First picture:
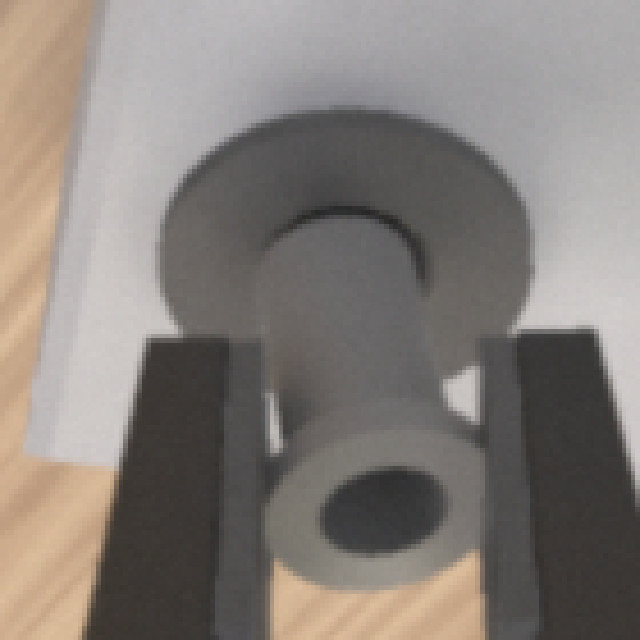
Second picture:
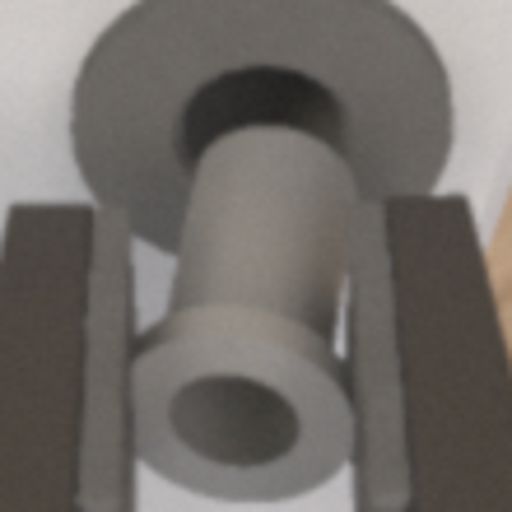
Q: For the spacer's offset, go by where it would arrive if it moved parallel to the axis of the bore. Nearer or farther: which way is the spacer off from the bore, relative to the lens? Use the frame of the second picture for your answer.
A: Farther
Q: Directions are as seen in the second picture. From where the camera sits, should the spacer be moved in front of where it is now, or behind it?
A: in front
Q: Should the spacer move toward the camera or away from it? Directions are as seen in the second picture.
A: toward
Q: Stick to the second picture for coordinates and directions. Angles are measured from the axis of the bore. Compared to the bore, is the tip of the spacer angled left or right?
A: Right.
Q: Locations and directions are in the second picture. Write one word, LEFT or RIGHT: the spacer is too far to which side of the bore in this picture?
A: RIGHT
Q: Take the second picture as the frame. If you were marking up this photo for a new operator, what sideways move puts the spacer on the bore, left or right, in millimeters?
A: Left, 0.7 mm
